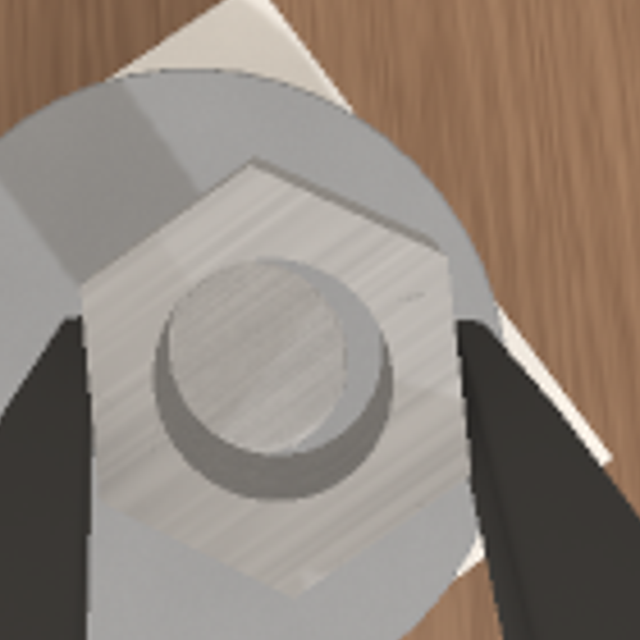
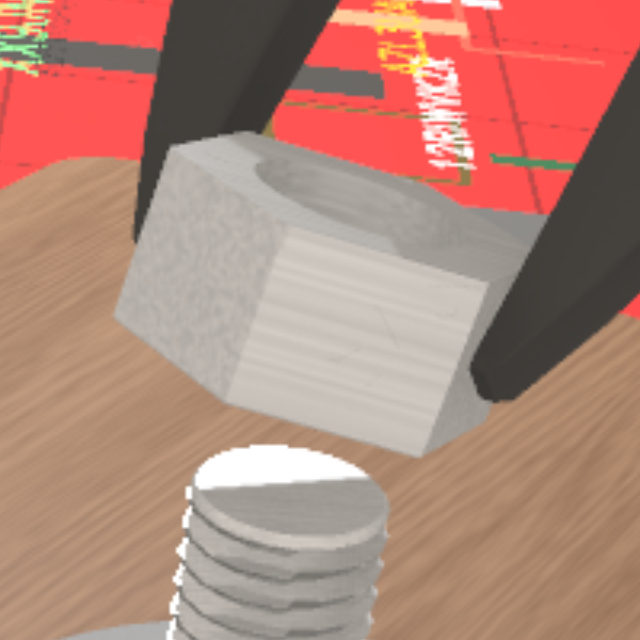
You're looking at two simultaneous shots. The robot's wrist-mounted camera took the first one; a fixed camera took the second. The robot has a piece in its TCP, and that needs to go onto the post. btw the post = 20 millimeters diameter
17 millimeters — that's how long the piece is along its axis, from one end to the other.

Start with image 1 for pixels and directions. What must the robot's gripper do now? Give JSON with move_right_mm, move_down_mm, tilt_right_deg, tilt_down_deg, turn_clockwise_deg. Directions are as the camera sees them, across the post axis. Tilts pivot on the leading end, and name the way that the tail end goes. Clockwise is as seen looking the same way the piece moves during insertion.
{"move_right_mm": -0.9, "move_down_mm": 0.3, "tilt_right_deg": 6, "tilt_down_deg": -12, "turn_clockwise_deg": 0}

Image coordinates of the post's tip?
(256,355)

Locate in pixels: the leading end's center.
(274,346)

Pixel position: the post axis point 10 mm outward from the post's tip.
(263,350)

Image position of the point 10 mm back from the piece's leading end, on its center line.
(273,364)

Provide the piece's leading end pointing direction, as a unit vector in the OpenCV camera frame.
[0.11, 0.08, 0.99]

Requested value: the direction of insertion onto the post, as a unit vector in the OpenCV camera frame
[0.01, 0.29, 0.96]

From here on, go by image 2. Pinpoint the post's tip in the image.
(291,490)

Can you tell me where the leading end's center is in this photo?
(299,372)

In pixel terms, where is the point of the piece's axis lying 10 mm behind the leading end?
(335,274)

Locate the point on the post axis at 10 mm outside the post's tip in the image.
(305,396)

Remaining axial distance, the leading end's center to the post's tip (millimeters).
12 mm

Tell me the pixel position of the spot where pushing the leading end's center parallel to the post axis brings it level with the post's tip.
(281,488)

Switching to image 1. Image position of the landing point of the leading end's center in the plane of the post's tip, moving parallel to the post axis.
(264,352)

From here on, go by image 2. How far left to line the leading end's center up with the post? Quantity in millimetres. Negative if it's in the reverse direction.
-1

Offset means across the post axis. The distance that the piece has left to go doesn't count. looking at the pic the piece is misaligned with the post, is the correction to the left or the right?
to the right

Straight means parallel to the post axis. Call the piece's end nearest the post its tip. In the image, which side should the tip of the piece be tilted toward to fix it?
Right
